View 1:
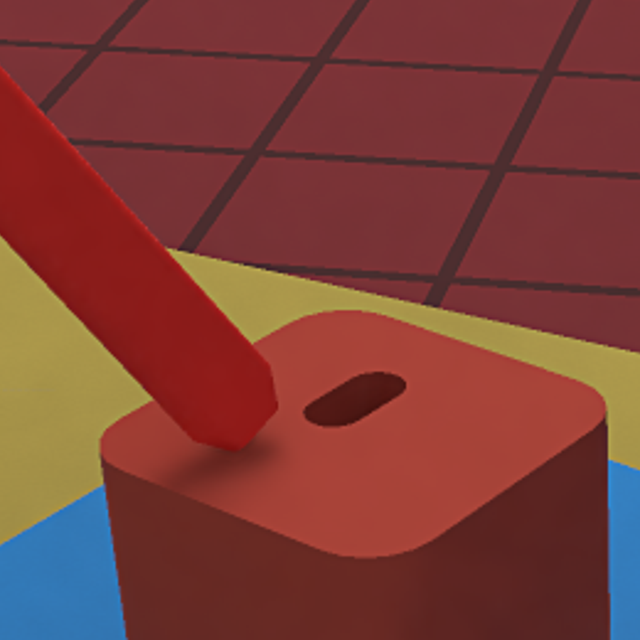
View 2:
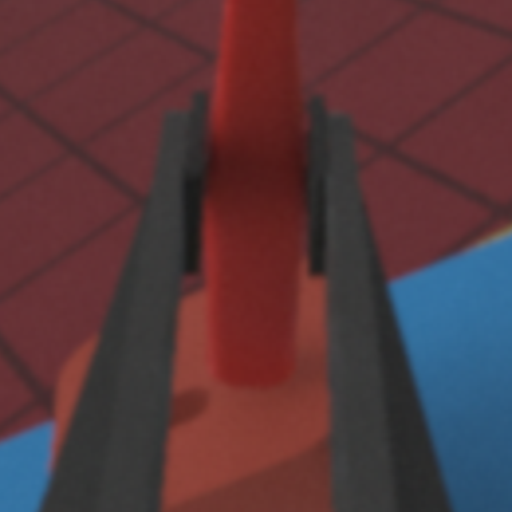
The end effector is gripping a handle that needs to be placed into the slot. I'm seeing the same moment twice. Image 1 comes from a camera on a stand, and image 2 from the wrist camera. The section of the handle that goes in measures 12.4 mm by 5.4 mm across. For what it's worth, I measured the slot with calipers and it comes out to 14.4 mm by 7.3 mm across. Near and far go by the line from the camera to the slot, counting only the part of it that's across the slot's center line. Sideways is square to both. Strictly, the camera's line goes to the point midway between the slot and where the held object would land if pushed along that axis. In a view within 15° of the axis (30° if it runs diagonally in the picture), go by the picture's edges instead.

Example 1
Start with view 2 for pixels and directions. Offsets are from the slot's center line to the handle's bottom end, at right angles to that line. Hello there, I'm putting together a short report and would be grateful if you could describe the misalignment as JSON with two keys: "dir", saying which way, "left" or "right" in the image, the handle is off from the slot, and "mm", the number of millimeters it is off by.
{"dir": "right", "mm": 13.1}
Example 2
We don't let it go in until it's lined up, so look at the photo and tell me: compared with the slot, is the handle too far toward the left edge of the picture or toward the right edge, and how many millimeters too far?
Toward the right edge, 13.1 mm
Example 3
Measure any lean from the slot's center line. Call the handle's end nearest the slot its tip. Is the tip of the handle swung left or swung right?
It's swung left.
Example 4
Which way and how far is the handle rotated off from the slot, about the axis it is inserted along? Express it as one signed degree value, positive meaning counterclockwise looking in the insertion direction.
-10°
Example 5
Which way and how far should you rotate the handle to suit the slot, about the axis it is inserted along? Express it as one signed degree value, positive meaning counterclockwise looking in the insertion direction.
+10°
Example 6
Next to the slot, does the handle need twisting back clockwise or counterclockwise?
counterclockwise
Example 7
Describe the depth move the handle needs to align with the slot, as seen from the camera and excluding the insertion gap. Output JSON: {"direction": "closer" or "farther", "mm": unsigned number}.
{"direction": "farther", "mm": 6.0}
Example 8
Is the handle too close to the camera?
Yes.
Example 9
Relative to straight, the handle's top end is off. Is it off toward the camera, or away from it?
toward
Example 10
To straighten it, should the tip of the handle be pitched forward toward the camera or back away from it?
The tip should be pitched forward toward the camera.
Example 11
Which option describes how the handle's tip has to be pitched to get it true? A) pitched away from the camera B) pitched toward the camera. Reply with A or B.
B
